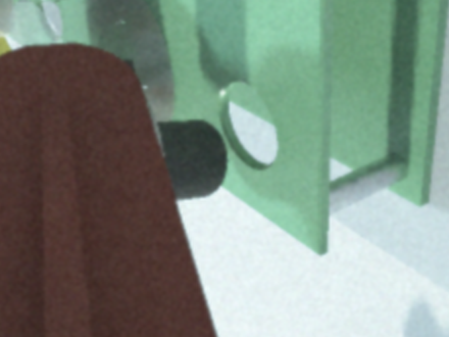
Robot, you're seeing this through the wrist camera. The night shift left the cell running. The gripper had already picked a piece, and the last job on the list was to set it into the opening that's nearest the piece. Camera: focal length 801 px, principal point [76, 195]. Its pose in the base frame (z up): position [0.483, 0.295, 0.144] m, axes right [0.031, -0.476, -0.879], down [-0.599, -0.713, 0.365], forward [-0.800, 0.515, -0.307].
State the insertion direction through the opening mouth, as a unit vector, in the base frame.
[0.00, 0.00, -1.00]

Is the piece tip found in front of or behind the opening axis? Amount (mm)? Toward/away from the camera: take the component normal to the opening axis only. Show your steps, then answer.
Tip at [202, 158], opening at [246, 125]
Gap along the axis ≈ 5.5 mm
Pushed straight in, it lands at [228, 147]
Its miss has a component of 24.6 px away from the viewer
Scale that way ≈ 3.0 px/mm
Offset = 24.6 / 3.0 = 8.2 mm
Answer: Behind, 8.2 mm

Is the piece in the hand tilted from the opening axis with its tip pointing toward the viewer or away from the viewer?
Away

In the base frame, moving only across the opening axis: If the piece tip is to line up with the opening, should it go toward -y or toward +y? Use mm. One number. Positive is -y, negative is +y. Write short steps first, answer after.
Move toward the bottom of the picture ≈ -2.2 mm, along [-0.53, -0.85, 0.00]
Move away from the viewer ≈ -8.2 mm, along [-0.85, 0.53, 0.00]
y: -2.2 × -0.85 + -8.2 × 0.53 = -2.5 mm
Answer: +2.5

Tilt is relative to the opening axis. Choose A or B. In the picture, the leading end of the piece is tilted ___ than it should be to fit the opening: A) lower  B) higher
A

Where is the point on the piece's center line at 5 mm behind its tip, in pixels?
[179, 160]

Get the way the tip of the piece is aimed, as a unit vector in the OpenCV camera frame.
[0.85, -0.09, 0.52]
